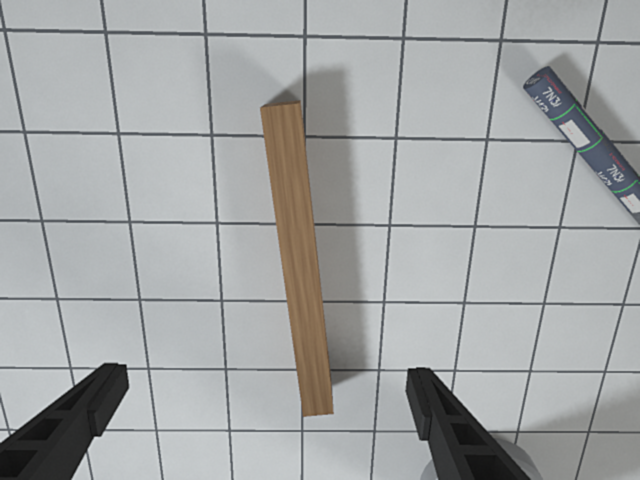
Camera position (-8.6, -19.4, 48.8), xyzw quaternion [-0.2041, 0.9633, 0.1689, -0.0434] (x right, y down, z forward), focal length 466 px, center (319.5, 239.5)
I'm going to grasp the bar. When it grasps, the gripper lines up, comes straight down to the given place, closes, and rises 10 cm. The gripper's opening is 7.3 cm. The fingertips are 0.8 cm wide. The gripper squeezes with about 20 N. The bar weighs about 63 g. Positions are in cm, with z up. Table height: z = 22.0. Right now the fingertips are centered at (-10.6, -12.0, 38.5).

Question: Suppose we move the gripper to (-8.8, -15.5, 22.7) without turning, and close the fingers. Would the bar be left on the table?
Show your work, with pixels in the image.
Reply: Open fingertips: (221, 138) and (353, 141)
Their height above the table: 0.7 cm
Way in: clear.
The fingers overlap it by 2.0 cm from their tips.
Width at the pads: 2.0 cm
Once gripped, the pads press on it about 5° from head-on.
Weight: about 63 g
Center of mass: (301, 270), 7.6 cm horizontally from the middle of where it's gripped
The pads can hold that.
Answer: No.

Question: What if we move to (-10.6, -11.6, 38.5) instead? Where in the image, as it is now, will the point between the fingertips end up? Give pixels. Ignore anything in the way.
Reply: (262, 389)

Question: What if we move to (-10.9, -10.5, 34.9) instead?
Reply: (269, 349)

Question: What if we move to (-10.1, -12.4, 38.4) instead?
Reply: (256, 355)
